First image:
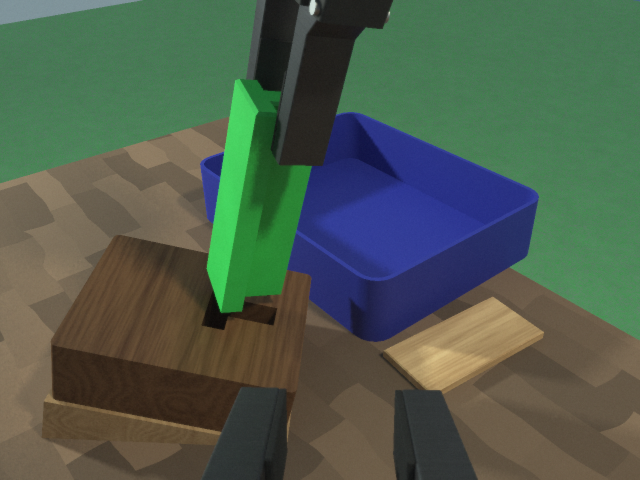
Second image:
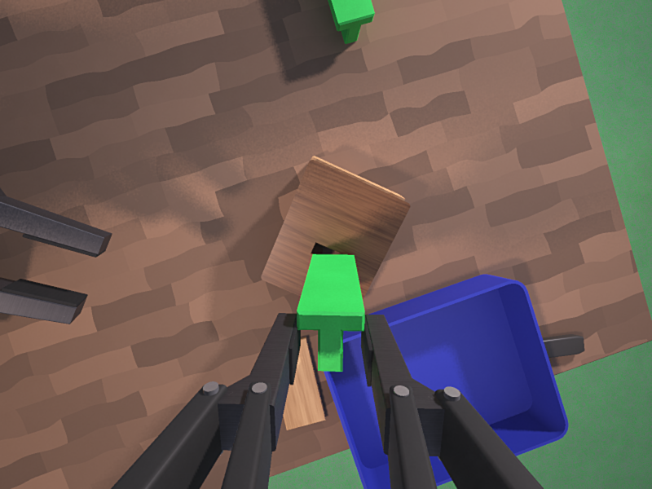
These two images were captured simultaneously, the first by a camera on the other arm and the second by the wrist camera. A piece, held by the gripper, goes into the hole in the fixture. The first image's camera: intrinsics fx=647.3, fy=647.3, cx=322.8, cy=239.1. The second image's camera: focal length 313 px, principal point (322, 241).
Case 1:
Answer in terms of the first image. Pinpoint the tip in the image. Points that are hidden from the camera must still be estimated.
(245, 290)
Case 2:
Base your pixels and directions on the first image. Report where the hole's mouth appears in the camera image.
(242, 309)
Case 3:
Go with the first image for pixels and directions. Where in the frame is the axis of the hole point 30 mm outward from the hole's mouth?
(252, 256)
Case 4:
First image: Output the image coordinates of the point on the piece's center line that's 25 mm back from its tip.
(254, 245)
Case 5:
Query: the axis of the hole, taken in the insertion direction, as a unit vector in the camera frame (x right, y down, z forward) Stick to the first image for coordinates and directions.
[-0.21, 0.81, 0.55]
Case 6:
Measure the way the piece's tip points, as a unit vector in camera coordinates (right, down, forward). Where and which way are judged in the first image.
[-0.22, 0.80, 0.55]
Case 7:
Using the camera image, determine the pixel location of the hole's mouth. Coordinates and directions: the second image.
(326, 268)
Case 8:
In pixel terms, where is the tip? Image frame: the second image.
(333, 273)
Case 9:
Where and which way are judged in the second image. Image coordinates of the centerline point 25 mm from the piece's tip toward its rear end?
(332, 286)
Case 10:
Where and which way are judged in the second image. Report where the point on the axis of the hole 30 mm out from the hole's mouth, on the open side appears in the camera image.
(324, 282)
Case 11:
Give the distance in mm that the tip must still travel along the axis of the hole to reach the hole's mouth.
7 mm
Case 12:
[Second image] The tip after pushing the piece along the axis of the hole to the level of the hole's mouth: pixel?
(333, 270)
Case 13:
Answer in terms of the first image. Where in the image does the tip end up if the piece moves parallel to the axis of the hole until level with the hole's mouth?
(243, 301)
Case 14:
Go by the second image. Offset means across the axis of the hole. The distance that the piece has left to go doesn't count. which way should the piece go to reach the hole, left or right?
left
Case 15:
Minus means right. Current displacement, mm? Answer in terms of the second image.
-6 mm
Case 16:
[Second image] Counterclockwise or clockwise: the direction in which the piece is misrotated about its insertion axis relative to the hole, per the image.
counterclockwise
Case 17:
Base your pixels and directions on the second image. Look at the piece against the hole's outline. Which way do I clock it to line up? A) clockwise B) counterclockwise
A
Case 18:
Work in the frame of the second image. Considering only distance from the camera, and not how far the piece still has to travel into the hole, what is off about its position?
It is too far from the camera
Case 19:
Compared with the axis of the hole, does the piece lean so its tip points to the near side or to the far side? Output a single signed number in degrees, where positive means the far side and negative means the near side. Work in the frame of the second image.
0
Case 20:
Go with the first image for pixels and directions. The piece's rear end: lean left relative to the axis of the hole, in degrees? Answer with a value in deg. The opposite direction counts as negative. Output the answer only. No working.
0
